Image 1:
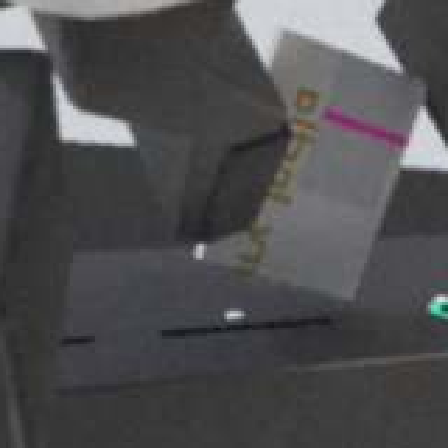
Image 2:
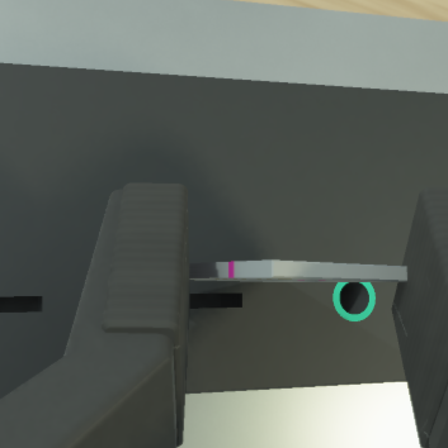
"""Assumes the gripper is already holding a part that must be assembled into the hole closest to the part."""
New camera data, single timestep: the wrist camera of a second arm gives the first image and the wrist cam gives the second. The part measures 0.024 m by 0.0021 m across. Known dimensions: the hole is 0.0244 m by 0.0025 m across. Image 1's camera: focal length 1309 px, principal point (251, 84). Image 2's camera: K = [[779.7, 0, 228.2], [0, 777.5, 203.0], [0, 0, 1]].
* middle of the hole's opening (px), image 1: (248, 327)
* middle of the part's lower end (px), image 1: (274, 280)
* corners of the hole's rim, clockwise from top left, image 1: (157, 330), (325, 317), (334, 323), (165, 337)
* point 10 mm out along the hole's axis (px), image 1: (254, 251)
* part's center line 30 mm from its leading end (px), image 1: (350, 68)
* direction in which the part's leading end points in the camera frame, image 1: [-0.34, 0.94, 0.01]
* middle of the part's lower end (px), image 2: (212, 274)
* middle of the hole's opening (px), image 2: (172, 301)
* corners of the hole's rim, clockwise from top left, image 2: (98, 295), (242, 292), (242, 307), (98, 310)
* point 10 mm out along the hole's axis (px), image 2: (187, 302)
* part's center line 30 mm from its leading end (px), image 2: (336, 271)
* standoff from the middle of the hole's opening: 5 mm
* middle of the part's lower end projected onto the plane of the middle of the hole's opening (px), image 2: (205, 274)
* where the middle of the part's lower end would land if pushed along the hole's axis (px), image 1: (271, 313)
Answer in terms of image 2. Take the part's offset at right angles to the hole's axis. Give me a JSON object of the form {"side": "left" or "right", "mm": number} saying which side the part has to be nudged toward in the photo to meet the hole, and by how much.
{"side": "left", "mm": 6}
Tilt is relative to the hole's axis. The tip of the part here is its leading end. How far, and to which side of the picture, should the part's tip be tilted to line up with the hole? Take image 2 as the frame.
16.6° to the right
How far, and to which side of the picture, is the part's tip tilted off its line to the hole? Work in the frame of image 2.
16.6° to the left
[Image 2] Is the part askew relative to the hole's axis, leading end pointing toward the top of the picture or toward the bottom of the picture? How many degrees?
up, 0.6°
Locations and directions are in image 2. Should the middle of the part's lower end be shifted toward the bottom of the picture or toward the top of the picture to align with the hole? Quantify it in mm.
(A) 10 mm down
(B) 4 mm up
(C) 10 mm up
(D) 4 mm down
D
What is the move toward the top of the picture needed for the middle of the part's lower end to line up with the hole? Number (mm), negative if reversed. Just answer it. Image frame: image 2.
-4
